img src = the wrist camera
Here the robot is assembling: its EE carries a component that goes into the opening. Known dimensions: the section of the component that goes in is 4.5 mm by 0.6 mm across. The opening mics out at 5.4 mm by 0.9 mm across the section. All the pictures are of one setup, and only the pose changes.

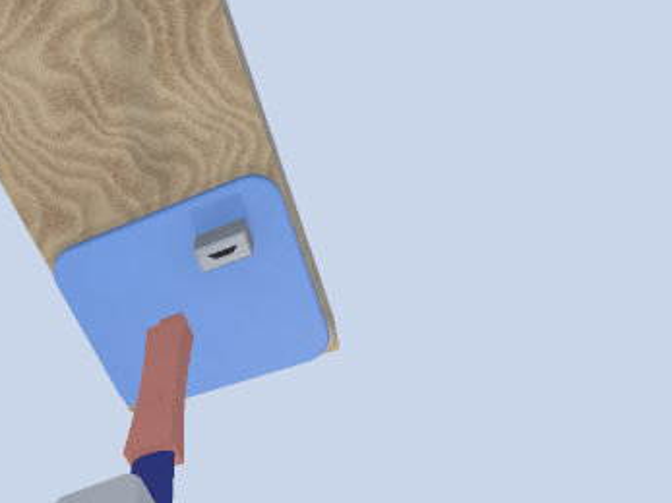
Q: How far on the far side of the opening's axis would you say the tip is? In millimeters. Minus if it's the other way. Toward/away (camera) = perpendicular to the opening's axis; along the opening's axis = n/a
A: 8.3
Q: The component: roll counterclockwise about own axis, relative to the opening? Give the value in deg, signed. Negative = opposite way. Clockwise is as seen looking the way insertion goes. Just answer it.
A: -1
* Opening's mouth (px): (223, 253)

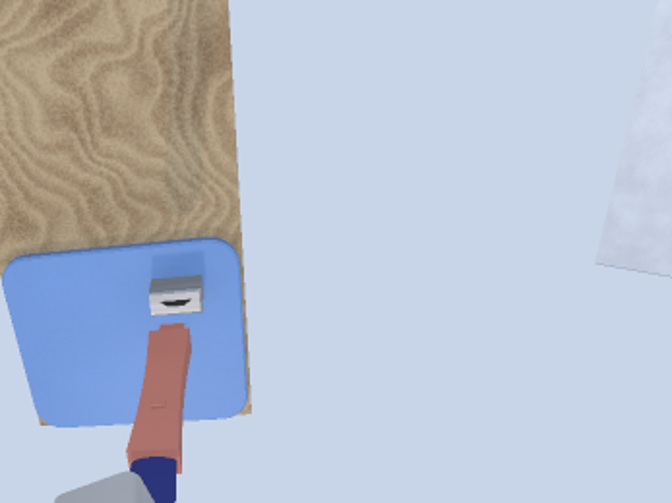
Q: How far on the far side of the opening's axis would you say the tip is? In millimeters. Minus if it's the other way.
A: 0.0
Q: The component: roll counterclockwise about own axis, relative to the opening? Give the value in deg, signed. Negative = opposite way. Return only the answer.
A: 0
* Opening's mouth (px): (175, 303)

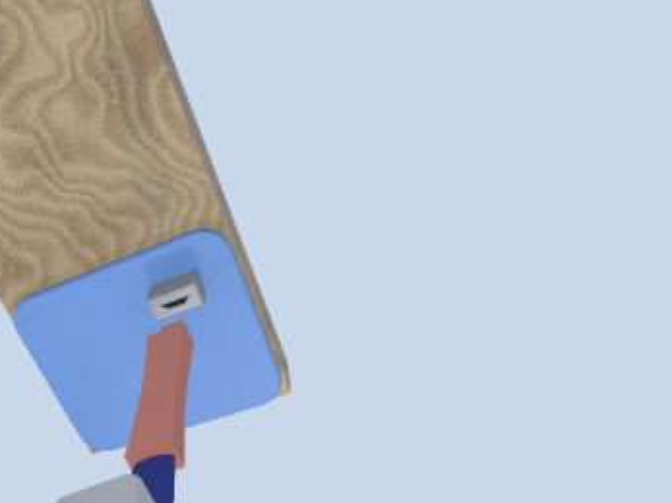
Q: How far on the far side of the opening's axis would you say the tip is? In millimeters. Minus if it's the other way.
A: 0.0
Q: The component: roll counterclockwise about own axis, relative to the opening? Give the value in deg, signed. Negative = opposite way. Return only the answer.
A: 0
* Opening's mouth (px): (175, 303)

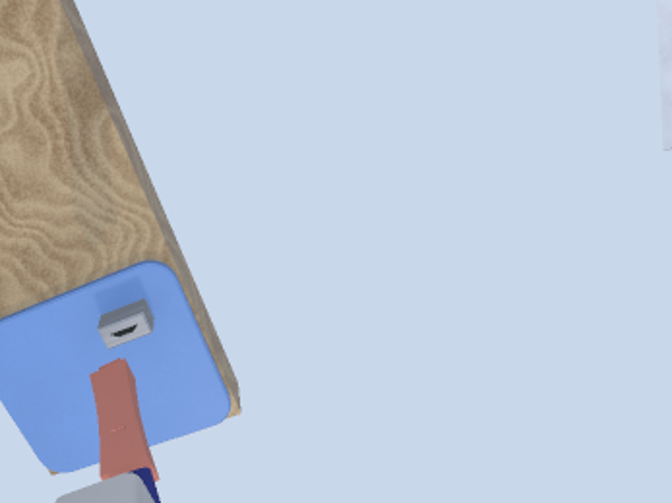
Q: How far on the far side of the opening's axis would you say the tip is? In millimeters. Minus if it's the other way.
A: 1.2
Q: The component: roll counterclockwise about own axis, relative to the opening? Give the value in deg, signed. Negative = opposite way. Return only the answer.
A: 0
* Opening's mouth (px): (124, 331)

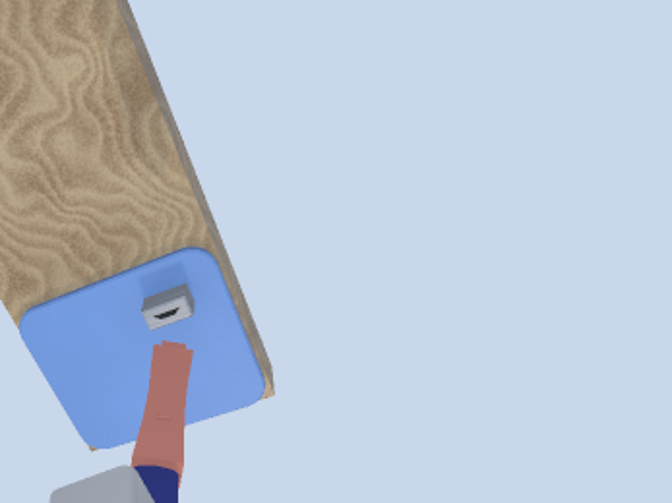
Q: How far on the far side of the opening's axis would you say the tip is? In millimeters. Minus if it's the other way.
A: -4.2
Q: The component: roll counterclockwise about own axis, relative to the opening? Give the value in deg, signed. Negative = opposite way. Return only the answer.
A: -31
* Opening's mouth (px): (167, 314)
